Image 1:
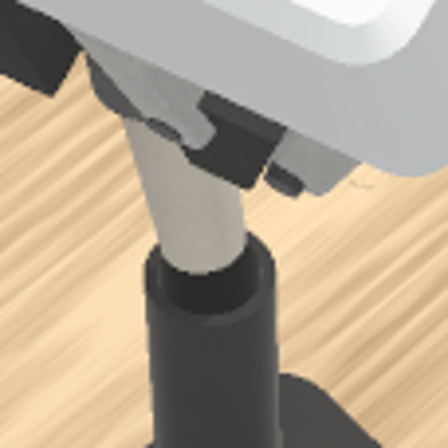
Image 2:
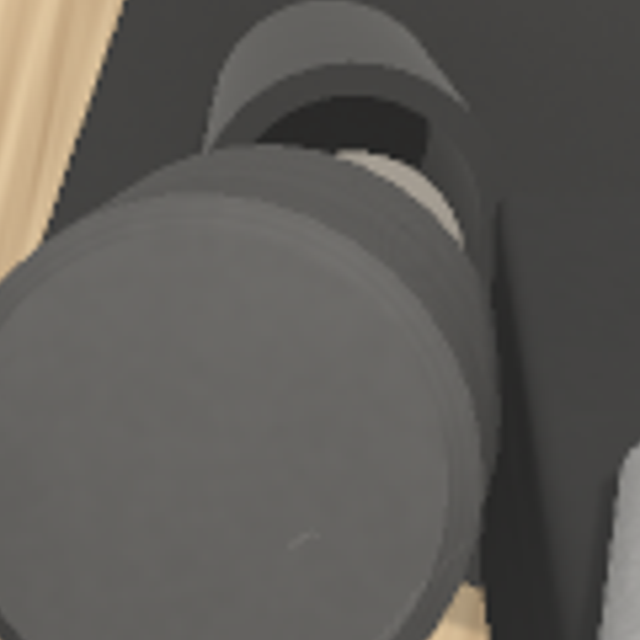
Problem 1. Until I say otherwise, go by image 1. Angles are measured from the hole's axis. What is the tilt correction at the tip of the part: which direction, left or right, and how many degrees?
Left, 7°
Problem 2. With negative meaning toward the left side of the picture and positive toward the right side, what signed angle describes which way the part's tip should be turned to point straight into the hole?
-7°
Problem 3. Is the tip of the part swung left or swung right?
It's swung right.
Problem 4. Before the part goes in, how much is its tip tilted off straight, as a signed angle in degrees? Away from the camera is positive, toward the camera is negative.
-5°
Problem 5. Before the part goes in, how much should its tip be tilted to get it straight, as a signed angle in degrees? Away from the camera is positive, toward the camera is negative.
+5°
